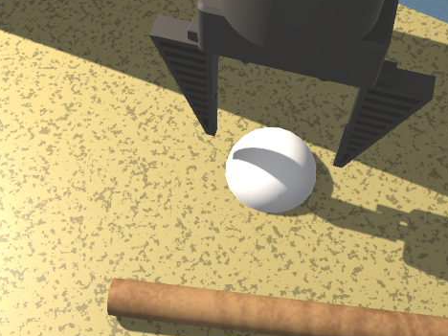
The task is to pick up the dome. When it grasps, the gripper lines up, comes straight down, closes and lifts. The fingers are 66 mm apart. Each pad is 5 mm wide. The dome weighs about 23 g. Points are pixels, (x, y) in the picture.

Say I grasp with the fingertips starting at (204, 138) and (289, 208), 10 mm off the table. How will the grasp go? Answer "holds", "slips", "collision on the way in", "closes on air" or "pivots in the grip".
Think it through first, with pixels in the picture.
Way in: clear.
The fingers overlap it by 13 mm from their tips.
They meet a corner or a slope.
That's too steep for friction to hold.
Answer: slips
